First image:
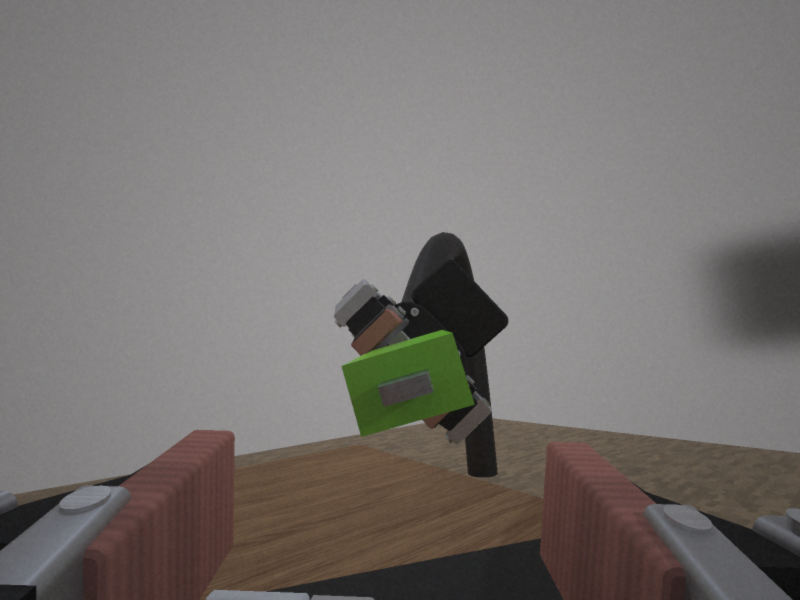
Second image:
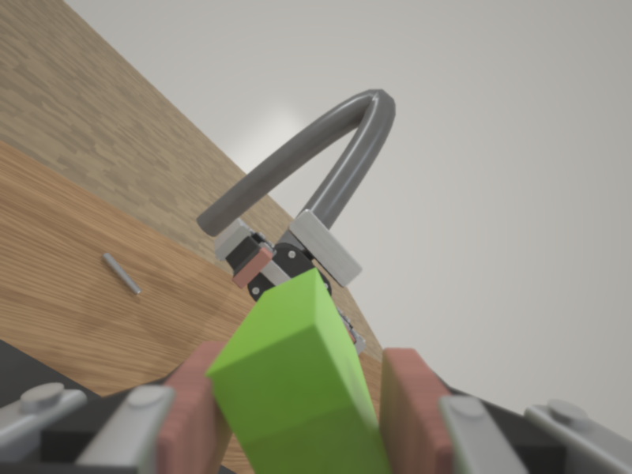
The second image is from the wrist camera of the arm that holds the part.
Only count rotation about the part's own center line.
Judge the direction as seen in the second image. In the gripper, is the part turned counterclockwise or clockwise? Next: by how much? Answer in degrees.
Counterclockwise, 28 degrees

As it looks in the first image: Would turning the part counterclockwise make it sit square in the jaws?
Yes

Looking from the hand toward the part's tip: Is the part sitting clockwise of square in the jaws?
No

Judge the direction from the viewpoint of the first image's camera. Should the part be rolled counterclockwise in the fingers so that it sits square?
Yes
